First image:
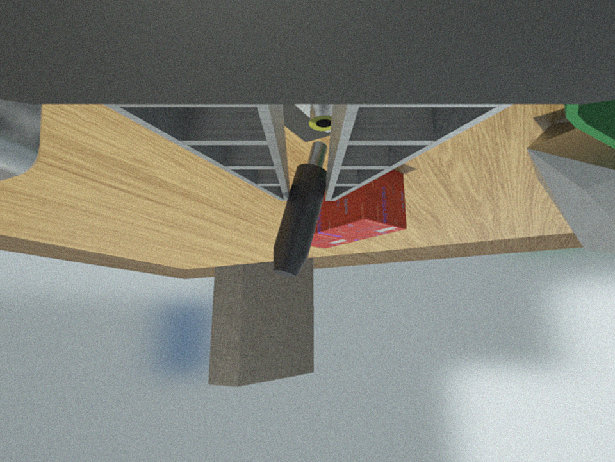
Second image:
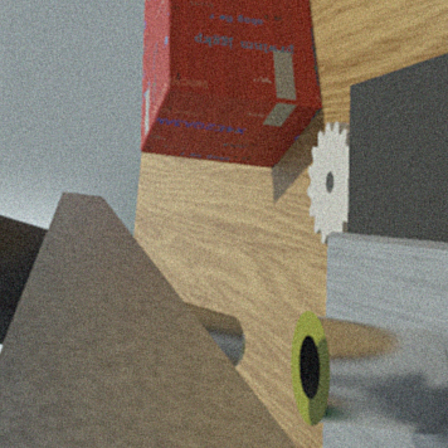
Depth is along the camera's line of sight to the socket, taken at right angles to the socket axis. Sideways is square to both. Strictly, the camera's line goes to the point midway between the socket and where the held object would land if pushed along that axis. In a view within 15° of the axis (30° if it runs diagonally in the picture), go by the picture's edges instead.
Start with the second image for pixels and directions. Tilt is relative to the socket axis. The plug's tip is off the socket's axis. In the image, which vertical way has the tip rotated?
Down

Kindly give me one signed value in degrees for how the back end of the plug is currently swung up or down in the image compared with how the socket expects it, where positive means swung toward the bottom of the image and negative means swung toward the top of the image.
-8°

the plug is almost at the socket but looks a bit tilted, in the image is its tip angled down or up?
its tip is angled down.

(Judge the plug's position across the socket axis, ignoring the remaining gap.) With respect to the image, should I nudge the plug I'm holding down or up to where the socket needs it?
down

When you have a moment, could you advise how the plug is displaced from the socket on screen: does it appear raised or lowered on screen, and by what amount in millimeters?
Raised, 1 mm

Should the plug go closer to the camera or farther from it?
Farther

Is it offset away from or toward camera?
Toward

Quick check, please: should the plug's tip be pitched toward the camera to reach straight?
Yes
